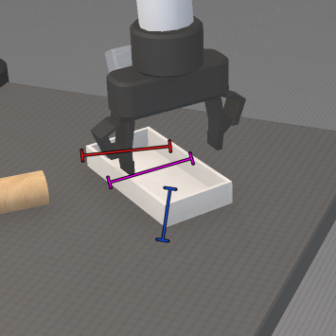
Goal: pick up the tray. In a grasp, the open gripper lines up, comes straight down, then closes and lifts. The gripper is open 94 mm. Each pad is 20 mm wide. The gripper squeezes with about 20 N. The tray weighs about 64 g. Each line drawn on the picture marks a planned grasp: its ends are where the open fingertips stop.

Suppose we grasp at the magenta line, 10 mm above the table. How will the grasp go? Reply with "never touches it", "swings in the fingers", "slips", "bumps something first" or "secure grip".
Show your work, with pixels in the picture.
Open fingertips: (109, 182) and (191, 158)
Way in: clear.
The fingers overlap it by 13 mm from their tips.
Width at the pads: 76 mm
Once gripped, the pads press on it head-on.
Weight: about 64 g
Center of mass: (156, 177), 12 mm horizontally from the middle of where it's gripped
The pads can hold that.
Answer: secure grip
